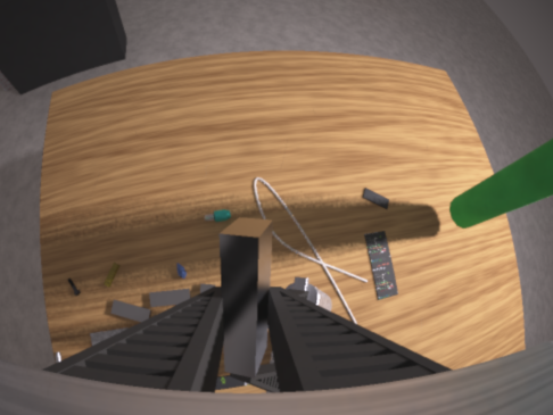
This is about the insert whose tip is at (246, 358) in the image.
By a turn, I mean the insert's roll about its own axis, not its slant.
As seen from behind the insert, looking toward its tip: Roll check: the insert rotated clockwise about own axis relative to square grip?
Yes
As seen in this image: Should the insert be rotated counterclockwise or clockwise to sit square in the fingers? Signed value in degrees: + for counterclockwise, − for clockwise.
16
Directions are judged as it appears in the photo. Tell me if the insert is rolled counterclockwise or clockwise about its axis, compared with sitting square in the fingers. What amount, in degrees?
16 degrees clockwise
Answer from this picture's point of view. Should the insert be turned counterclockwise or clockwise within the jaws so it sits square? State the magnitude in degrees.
16 degrees counterclockwise
